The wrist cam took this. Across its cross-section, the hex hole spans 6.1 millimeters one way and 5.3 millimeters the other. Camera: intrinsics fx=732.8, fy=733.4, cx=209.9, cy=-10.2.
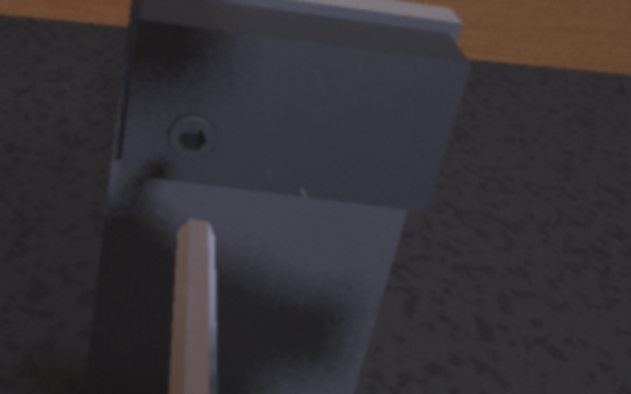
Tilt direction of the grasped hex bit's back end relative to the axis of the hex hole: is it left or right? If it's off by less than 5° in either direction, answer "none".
none
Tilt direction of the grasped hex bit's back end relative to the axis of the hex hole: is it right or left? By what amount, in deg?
0°
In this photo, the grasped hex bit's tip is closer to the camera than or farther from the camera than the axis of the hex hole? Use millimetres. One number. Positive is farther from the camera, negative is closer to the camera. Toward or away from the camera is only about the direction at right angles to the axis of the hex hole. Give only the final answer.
-11.5
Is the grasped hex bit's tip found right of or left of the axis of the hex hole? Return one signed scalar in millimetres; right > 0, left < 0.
1.1
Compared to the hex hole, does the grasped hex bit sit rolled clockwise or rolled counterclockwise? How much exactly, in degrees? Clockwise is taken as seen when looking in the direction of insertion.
Clockwise, 2°
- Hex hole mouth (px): (192, 139)
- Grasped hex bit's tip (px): (196, 232)
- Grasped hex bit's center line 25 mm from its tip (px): (193, 375)
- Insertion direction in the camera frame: [-0.01, -0.35, 0.94]
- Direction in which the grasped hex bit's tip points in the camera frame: [-0.01, -0.36, 0.93]
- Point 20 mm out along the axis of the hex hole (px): (190, 198)
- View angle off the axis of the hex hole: 32°
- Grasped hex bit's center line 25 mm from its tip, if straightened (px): (193, 373)
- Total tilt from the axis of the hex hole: 0°
